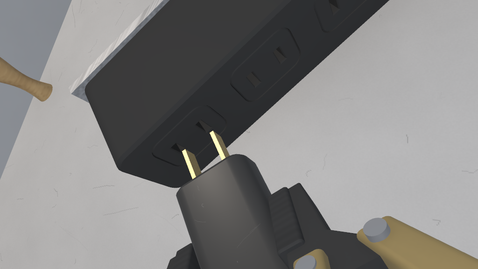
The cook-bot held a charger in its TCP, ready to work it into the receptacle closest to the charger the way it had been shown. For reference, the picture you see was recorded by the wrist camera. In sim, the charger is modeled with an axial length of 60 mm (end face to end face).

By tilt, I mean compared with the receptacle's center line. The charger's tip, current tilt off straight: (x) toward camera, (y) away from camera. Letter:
x
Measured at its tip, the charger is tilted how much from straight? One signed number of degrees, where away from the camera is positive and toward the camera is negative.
-3°
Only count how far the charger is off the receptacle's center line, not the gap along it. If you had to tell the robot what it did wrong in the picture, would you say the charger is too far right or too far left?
I'd say it's too far right.
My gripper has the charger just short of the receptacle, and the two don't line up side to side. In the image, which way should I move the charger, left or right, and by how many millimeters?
Left, 2 mm
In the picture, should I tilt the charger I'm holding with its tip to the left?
Yes
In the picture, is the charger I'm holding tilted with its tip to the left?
No
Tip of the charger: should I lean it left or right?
Left.
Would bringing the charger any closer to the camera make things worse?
No
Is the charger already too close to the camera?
No
